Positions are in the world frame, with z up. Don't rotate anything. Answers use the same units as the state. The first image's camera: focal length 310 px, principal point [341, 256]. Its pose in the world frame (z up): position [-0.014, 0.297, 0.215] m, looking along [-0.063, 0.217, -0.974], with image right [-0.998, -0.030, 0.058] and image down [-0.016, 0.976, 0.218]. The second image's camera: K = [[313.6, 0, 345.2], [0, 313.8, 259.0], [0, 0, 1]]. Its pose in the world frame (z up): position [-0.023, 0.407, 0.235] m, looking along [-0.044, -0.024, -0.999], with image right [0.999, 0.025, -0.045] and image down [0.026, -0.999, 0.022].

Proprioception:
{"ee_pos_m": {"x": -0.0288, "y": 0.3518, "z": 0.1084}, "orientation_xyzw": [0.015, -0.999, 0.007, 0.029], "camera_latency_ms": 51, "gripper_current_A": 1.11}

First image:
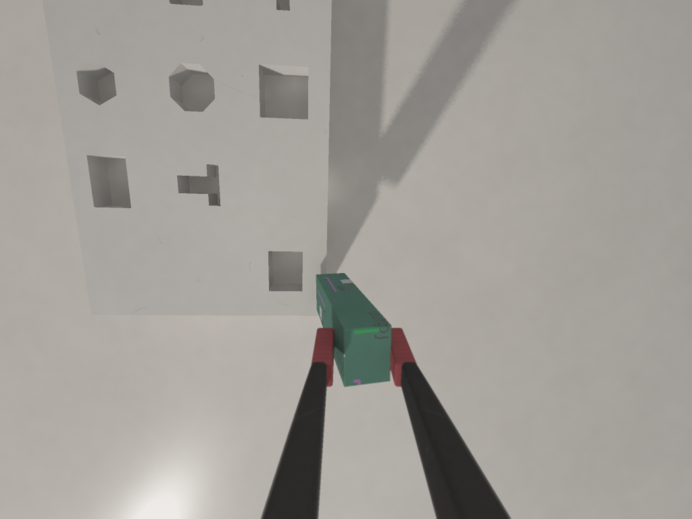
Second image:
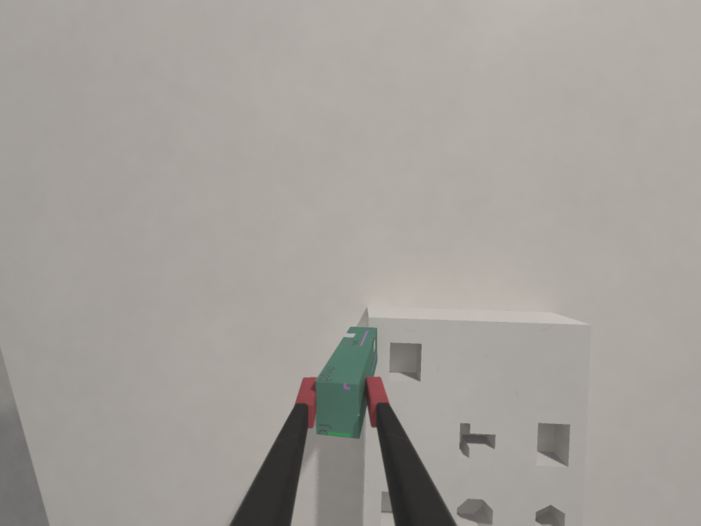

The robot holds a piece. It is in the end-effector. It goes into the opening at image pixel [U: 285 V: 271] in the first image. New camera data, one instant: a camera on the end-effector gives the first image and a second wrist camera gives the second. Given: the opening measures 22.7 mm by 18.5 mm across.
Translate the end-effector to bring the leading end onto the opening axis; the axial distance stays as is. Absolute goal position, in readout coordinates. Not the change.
{"x": -0.0040, "y": 0.3414, "z": 0.1084}

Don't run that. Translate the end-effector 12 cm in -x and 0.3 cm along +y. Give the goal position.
{"x": -0.1488, "y": 0.3548, "z": 0.1084}
